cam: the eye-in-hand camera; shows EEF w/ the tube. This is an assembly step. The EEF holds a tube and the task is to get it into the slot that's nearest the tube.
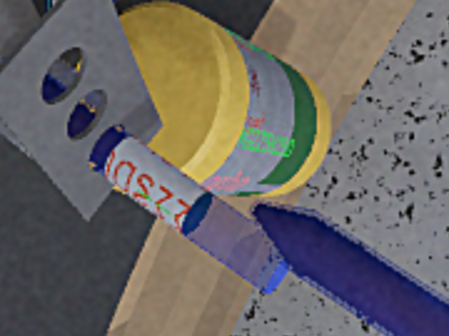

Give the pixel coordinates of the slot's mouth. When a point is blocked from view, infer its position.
[64, 76]

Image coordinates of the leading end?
[253, 206]

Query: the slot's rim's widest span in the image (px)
65

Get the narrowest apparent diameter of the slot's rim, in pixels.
33

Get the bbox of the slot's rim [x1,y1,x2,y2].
[41, 47, 86, 104]

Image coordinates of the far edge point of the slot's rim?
[77, 85]

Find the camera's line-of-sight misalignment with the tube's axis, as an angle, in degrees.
73

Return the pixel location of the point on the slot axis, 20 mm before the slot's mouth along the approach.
[133, 126]

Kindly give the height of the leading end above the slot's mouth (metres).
0.0493

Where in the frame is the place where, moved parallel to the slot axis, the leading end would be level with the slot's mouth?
[65, 72]

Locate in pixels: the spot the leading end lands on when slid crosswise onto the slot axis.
[251, 210]

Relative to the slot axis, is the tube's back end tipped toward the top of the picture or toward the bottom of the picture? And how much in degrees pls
0°
